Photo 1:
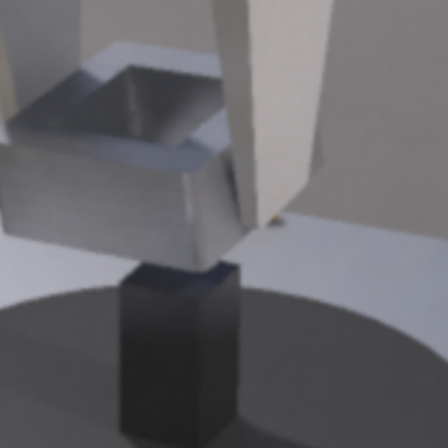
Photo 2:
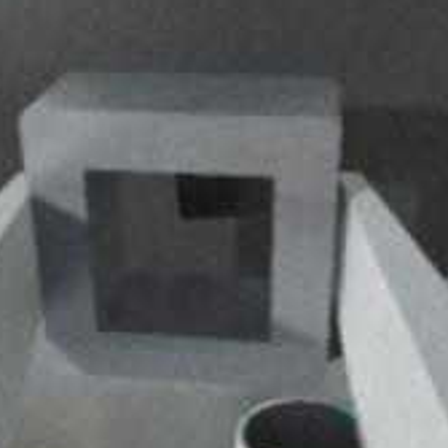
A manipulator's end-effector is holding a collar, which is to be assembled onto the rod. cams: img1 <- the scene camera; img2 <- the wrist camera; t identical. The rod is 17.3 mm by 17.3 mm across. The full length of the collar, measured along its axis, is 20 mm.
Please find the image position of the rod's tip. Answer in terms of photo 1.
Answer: (180, 272)
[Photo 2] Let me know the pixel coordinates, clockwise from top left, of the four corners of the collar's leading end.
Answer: (59, 70), (340, 78), (325, 324), (82, 309)
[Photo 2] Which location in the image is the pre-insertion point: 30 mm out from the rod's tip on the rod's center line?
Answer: (214, 231)
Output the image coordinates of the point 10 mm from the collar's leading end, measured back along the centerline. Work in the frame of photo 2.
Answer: (190, 230)
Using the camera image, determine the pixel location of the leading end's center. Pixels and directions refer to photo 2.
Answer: (199, 204)
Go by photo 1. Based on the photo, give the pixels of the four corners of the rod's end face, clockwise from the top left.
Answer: (118, 281), (161, 245), (241, 264), (200, 301)
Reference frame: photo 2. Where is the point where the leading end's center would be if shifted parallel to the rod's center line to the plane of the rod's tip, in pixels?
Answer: (204, 177)
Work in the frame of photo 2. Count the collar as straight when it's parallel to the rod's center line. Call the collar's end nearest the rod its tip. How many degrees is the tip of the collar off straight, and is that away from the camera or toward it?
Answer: 6.2°, toward the camera
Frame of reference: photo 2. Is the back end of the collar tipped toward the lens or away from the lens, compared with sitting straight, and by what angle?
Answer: Away from the lens, 6.2°
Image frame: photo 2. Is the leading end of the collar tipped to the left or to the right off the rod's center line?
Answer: right
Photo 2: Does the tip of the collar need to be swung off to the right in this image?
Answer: No.
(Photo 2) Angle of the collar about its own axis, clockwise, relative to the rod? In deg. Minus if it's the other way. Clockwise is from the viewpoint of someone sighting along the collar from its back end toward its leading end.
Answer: +4.8
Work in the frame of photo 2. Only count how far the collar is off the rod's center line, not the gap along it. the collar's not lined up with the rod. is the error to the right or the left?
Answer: to the left
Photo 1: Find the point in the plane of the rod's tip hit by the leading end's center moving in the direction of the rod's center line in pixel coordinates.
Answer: (164, 270)
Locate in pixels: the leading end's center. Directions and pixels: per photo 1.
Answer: (165, 199)
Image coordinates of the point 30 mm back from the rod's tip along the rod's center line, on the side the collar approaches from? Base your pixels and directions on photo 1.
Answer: (182, 128)
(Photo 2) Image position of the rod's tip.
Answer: (220, 174)
